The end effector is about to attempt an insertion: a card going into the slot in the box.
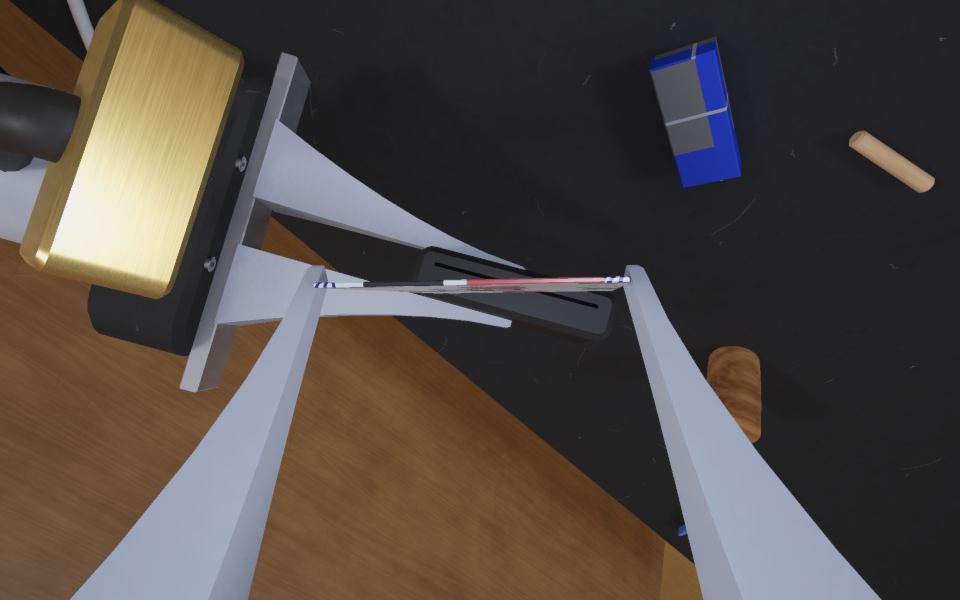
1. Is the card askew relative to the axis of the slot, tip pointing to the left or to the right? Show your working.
Tip at (523, 290)
50 mm back along its center line: (497, 287)
If it were straight, that would be at (529, 267)
The difference has a component of 32.1 px to the left
At about 4.41 px/mm, that's 32.1 / 4.41 = 7.3 mm
Its back end leans asin(7.3 / 50) = 8° that way, so its tip points to the right
Final answer: right
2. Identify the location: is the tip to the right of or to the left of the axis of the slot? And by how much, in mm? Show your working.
Tip at (523, 290), slot at (515, 285)
Gap along the axis ≈ 4.6 mm
Pushed straight in, it lands at (523, 292)
Its miss has a component of 7.9 px to the right
Scale that way ≈ 3.12 px/mm
Offset = 7.9 / 3.12 = 2.5 mm
Final answer: right, 2.5 mm
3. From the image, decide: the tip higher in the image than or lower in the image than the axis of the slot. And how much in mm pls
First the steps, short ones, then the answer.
Tip at (523, 290), slot at (515, 285)
Gap along the axis ≈ 4.6 mm
Pushed straight in, it lands at (523, 292)
Its miss has a component of 7.4 px toward the bottom of the picture
Scale that way ≈ 3.09 px/mm
Offset = 7.4 / 3.09 = 2.4 mm
Final answer: lower, 2.4 mm
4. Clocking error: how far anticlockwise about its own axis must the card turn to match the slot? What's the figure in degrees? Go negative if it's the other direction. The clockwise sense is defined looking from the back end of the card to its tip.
-15
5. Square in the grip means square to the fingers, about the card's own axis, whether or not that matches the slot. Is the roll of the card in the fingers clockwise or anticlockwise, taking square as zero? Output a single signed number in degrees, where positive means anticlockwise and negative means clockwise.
+1
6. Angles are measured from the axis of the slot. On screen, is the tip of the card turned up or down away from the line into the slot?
up
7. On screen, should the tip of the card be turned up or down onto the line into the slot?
down
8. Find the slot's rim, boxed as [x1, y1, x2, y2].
[437, 262, 595, 307]
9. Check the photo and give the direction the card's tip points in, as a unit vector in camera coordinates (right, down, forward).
[0.20, -0.01, 0.98]
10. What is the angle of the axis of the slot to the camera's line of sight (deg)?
7°
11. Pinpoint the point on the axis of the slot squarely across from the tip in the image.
(515, 283)
